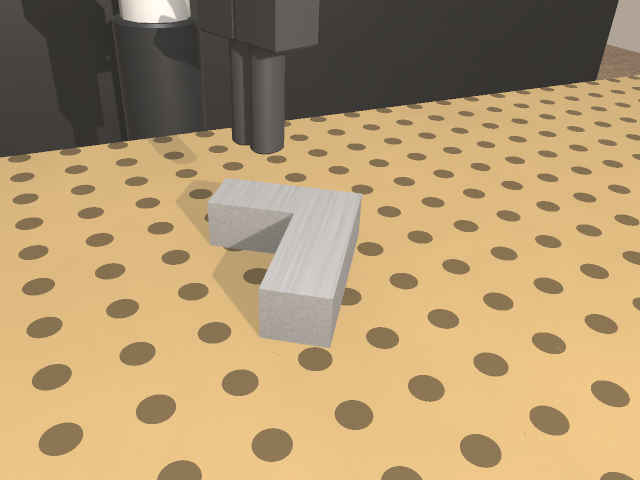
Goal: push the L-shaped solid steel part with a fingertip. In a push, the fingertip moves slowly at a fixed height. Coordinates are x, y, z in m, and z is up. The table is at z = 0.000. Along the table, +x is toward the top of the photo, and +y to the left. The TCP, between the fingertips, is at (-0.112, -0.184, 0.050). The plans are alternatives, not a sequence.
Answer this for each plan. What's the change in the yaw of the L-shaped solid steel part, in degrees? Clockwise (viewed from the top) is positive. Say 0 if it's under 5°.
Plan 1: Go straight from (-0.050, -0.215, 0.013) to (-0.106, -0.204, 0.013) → 0
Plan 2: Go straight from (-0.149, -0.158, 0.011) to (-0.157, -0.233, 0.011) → -49
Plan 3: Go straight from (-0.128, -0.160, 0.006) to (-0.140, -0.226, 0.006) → -39
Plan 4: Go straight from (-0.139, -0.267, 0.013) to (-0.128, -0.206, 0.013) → 0
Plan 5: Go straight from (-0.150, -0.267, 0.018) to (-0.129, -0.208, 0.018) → 0
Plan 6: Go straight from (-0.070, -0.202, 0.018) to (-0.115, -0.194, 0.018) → -8
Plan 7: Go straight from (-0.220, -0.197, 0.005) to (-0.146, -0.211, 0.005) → -9
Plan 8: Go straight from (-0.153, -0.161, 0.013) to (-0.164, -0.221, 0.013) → -37
